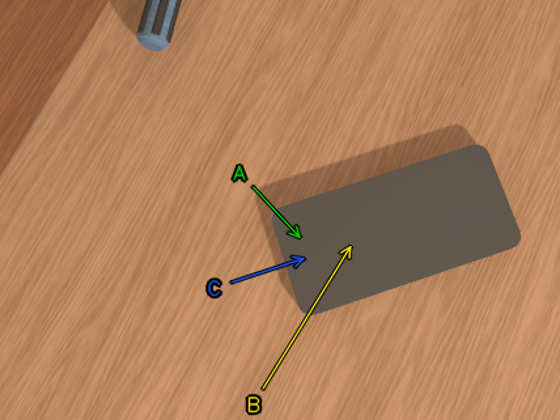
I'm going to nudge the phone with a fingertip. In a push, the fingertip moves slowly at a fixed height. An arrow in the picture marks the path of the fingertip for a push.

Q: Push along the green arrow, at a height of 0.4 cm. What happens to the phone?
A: It slides, and turns counterclockwise by about 10° (seen from above).
